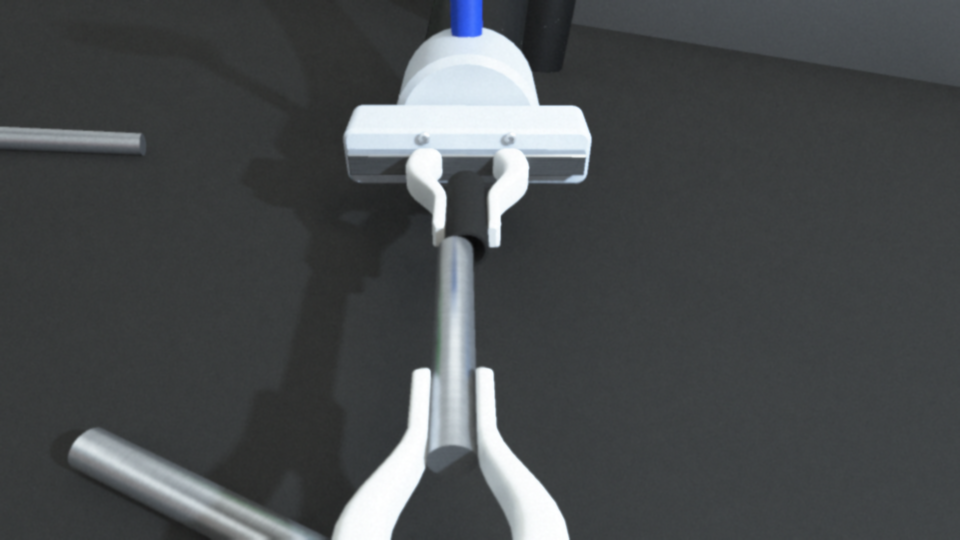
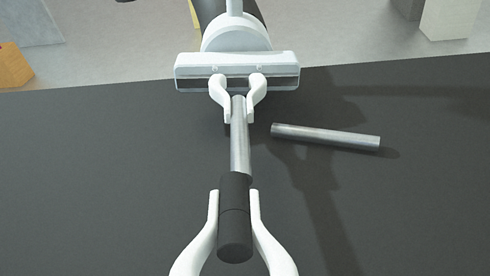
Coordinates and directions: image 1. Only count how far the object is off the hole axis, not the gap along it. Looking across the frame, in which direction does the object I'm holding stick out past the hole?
To the left.

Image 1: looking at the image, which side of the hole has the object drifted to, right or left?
left

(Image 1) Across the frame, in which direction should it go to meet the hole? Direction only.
right
